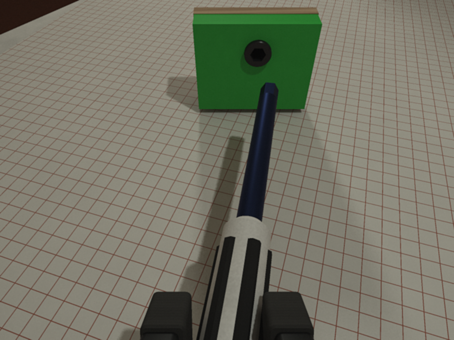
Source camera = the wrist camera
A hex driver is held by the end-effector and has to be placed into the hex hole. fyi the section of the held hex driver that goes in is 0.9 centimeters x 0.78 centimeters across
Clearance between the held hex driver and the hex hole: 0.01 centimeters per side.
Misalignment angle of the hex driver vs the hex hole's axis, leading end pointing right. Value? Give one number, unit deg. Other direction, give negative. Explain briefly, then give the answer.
Leading end at [269, 88]
50 mm back along its center line: [258, 159]
If it were straight, that would be at [280, 160]
The difference has a component of 21.7 px left
At about 2.52 px/mm, that's 21.7 / 2.52 = 8.6 mm
Its rear end leans asin(8.6 / 50) = 10° that way, so its leading end points right
=> +10
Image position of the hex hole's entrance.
[258, 55]
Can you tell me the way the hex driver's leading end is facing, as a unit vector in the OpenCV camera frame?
[0.17, -0.73, 0.66]
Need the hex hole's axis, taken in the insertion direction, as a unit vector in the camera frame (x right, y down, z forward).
[0.00, -0.74, 0.68]
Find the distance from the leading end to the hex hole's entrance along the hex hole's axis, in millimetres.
34.1 mm
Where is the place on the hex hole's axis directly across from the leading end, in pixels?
[262, 89]
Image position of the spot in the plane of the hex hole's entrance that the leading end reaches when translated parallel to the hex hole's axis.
[264, 54]
